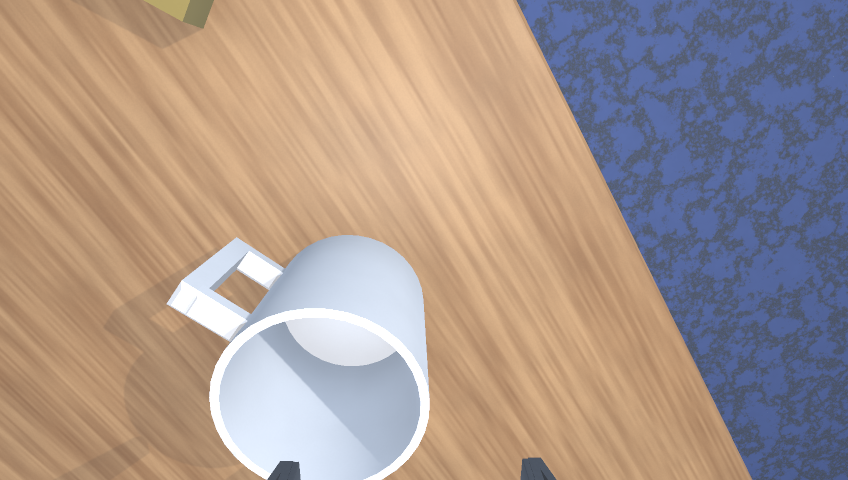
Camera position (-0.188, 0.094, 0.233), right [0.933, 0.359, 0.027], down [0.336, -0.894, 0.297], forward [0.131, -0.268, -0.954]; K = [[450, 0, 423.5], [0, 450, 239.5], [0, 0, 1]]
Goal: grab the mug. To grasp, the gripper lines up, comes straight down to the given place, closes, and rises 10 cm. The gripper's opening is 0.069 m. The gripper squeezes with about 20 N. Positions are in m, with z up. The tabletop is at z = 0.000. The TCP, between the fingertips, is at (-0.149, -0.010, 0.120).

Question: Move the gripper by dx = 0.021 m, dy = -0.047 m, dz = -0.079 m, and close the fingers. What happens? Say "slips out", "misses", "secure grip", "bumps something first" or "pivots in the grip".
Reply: misses

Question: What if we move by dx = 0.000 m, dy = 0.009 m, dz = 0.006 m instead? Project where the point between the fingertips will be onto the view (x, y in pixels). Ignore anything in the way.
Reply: (422, 463)

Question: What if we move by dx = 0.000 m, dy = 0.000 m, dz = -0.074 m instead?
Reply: (411, 348)

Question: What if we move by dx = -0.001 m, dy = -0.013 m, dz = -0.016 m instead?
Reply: (395, 464)

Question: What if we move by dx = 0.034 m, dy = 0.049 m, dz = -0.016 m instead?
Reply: (561, 348)
